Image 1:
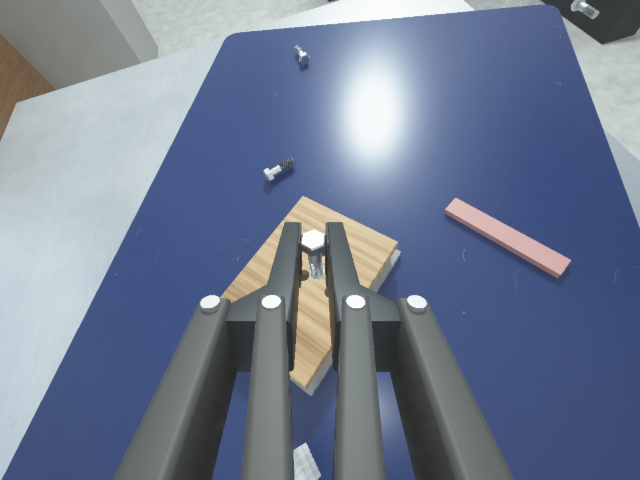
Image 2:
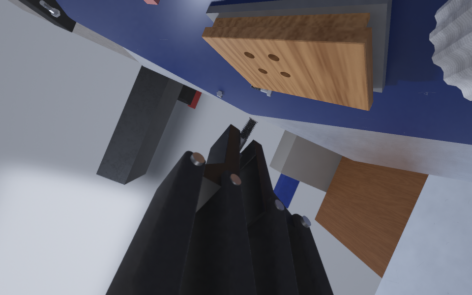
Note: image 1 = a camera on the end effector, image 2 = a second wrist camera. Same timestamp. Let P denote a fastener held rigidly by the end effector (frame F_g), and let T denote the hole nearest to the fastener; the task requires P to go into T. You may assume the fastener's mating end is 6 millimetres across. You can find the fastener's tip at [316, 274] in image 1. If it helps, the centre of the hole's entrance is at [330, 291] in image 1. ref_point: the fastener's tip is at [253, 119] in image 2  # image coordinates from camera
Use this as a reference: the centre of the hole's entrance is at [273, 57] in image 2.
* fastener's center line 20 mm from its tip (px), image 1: [313, 246]
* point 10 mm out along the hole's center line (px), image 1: [328, 285]
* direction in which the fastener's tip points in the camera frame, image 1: [0.07, 0.63, 0.78]
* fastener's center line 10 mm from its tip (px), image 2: [244, 135]
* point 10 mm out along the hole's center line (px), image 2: [266, 74]
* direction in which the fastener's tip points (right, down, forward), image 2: [0.52, -0.84, -0.16]
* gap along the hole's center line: 37.2 mm
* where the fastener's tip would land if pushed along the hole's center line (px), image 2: [280, 57]
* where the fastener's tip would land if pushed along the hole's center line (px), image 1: [327, 300]

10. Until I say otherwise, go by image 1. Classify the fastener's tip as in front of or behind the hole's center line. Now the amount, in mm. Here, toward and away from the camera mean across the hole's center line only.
in front, 3.9 mm

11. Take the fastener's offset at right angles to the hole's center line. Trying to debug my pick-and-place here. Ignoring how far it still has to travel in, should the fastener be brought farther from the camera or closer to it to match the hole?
Farther

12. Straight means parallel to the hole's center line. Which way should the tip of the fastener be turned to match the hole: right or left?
Right

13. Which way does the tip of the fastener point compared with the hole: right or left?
Left

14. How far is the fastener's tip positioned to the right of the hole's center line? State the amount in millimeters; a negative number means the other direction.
-3.4

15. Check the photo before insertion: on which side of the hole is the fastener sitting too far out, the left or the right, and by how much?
The left, 3.4 mm

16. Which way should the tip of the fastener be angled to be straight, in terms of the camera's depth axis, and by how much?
Away from the camera, 8°

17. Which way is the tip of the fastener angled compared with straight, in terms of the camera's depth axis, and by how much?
Toward the camera, 8°

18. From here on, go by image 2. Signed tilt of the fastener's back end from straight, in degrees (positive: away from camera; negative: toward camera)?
+8°

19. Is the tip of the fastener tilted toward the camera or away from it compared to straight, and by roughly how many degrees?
Toward the camera, 8°
